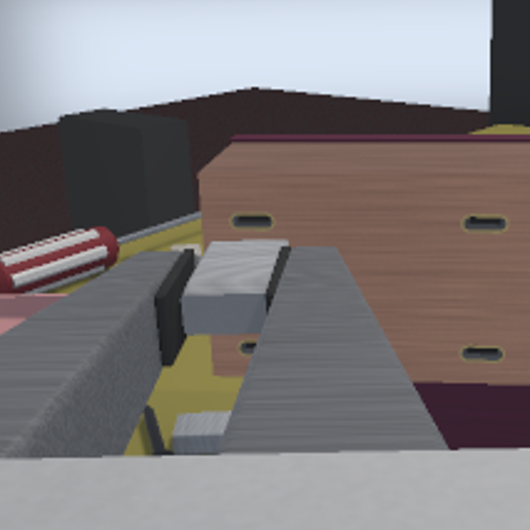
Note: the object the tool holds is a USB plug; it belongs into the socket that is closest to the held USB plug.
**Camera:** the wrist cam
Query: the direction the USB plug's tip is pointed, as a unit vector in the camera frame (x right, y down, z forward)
[0.03, -0.31, 0.95]
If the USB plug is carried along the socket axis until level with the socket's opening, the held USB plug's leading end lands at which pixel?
(275, 217)
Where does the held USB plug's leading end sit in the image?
(255, 246)
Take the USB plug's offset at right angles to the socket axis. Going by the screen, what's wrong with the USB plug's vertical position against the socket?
It's high
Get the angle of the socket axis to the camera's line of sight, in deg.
21 degrees
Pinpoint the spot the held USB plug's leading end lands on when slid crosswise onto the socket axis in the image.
(230, 250)
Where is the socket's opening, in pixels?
(252, 221)
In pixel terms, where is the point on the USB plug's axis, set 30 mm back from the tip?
(231, 304)
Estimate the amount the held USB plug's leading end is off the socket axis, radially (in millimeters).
5 mm
